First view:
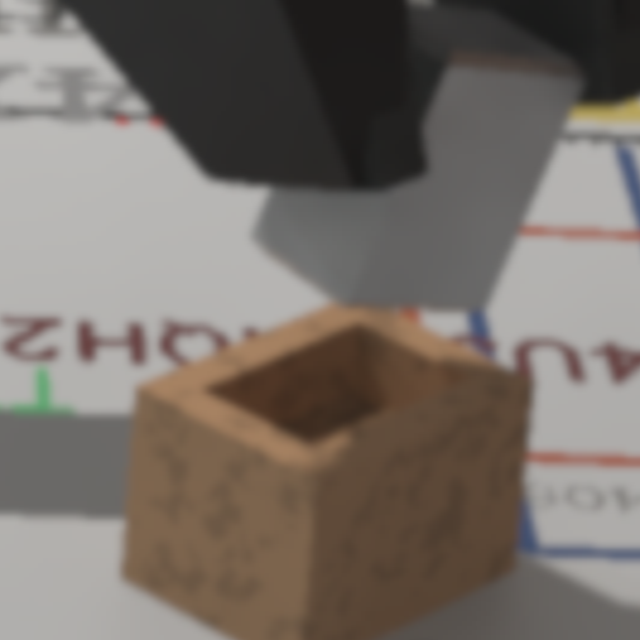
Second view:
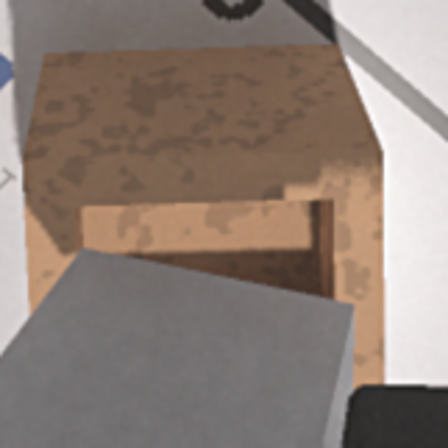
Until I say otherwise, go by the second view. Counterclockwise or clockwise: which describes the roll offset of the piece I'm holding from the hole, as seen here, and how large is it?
Clockwise, 3°.

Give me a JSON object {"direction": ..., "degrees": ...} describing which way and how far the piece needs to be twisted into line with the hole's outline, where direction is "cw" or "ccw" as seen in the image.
{"direction": "ccw", "degrees": 3}

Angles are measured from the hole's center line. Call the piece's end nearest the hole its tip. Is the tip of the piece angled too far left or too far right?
Too far right

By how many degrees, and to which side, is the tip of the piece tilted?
18° to the right

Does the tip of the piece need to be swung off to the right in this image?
No.

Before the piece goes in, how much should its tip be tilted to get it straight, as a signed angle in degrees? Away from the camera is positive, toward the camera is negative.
-9°

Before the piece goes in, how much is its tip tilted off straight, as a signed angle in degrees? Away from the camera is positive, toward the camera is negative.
+9°

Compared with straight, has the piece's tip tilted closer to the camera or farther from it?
Farther from the camera.

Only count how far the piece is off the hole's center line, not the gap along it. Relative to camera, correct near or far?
Far

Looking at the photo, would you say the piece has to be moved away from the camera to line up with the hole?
Yes

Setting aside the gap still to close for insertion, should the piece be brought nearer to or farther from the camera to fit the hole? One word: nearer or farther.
farther
